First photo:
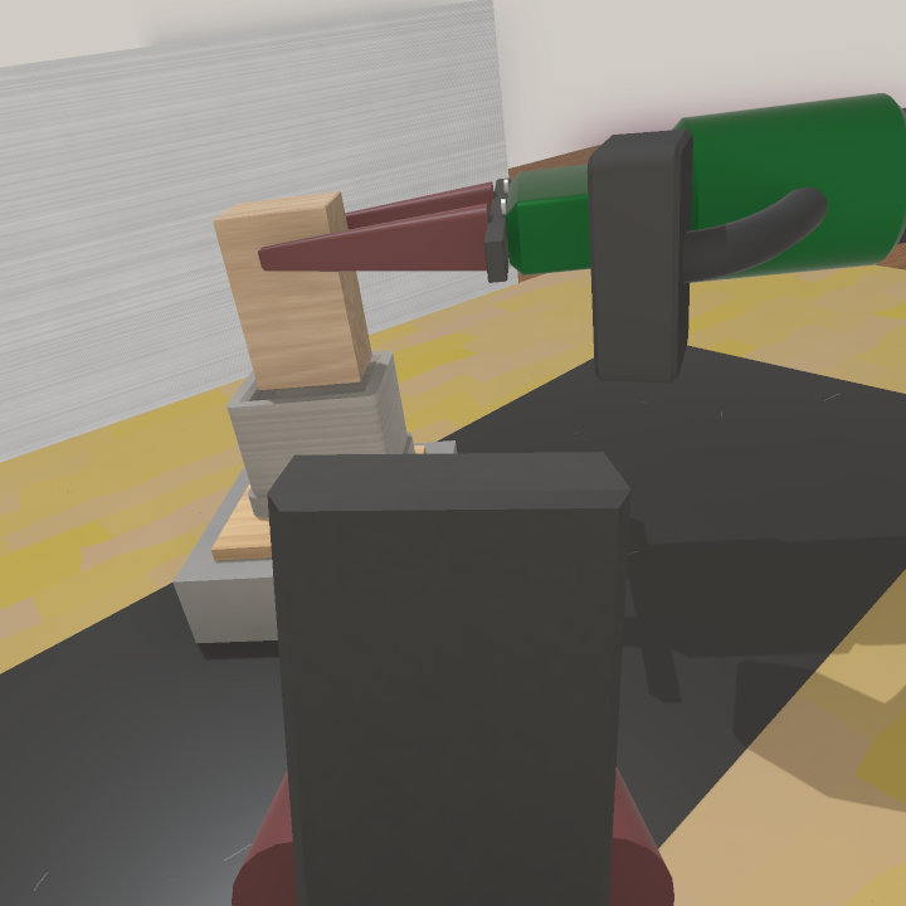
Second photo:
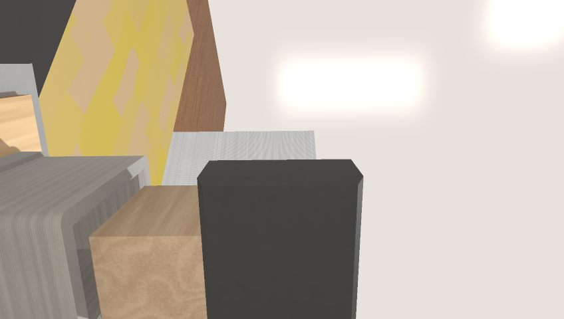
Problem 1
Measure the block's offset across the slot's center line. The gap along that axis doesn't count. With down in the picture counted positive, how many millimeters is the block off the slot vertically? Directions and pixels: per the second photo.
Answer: 1 mm
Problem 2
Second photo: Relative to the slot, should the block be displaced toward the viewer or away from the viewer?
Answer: Away from the viewer
